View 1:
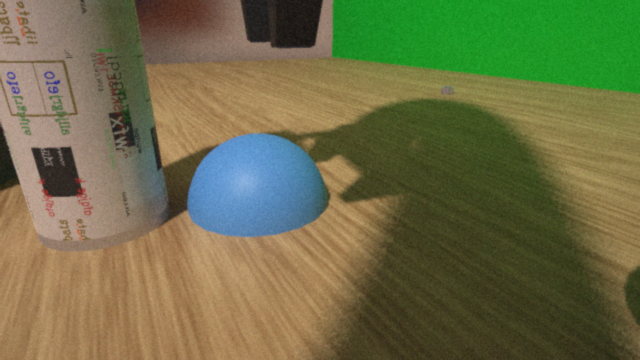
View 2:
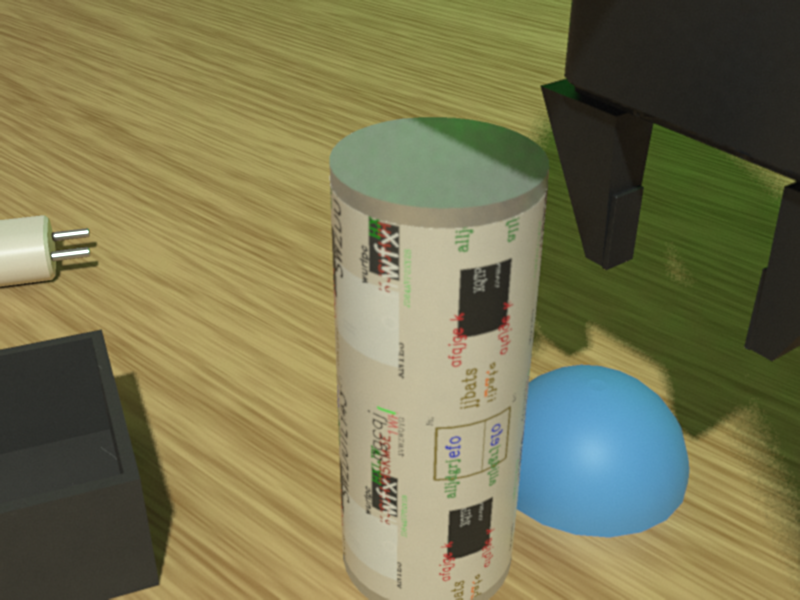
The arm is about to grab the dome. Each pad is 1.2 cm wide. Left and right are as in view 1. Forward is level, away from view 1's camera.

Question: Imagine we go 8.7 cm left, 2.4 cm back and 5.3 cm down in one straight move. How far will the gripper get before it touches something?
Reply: About 4.2 cm
